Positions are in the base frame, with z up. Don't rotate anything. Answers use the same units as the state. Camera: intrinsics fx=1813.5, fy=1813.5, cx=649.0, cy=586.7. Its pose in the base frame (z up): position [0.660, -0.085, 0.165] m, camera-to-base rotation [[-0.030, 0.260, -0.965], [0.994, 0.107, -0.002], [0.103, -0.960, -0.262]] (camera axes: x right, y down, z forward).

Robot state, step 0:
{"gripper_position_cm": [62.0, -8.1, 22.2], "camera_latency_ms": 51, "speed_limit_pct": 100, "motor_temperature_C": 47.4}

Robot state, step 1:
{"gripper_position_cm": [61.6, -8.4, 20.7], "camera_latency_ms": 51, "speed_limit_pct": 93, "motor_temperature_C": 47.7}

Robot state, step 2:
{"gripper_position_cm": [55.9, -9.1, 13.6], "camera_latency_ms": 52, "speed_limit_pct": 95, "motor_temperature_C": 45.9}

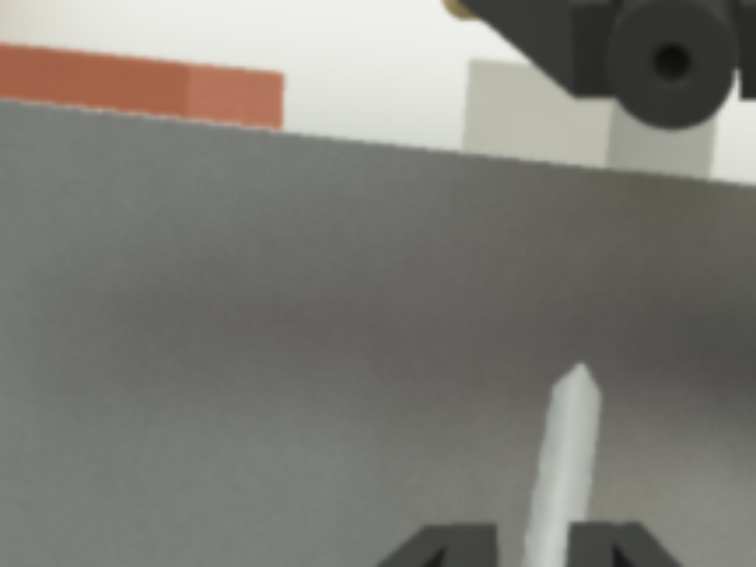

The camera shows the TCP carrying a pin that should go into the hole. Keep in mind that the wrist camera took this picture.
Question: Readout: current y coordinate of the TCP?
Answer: -9.1
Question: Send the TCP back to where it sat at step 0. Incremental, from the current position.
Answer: [6.1, 1.0, 8.6]
